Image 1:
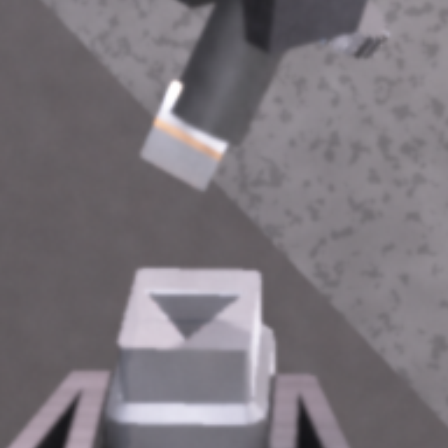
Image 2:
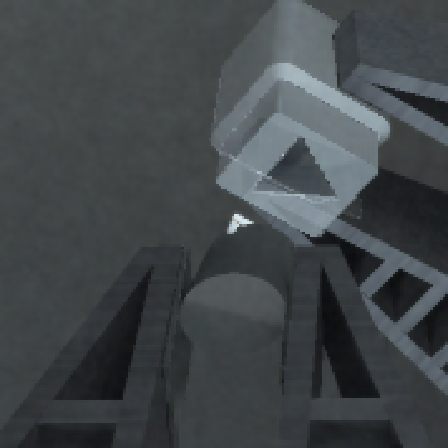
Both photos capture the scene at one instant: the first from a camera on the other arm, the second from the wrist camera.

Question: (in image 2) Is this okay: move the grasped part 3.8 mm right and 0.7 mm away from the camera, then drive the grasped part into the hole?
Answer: Not yet. Swing the grasped part's rear end 3 degrees right and 30 degrees away from the camera, pivoting on its leading end. Roll it 36 degrees clockwise, as seen from its rear end. Then make that move, and guide it straight in.
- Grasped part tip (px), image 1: (180, 174)
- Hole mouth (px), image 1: (192, 307)
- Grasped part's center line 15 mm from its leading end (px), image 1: (241, 45)
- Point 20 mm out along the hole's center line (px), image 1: (188, 137)
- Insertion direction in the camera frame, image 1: [-0.02, 0.94, 0.35]
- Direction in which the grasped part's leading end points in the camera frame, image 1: [-0.43, 0.90, 0.04]
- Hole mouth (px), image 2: (296, 176)
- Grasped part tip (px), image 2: (256, 248)
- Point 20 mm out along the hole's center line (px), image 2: (286, 294)
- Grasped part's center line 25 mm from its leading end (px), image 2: (236, 305)
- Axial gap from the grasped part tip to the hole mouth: 13.9 mm
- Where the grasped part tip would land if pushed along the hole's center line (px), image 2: (265, 169)
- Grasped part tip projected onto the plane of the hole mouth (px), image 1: (183, 288)

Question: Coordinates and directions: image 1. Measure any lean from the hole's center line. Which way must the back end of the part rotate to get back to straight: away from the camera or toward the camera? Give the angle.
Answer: Toward the camera, 15°

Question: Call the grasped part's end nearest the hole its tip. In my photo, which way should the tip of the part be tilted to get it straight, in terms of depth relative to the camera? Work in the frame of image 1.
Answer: Away from the camera

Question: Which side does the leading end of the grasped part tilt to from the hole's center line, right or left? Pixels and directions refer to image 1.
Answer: Left

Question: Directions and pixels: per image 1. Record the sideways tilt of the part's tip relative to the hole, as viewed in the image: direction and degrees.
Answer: Left, 26°
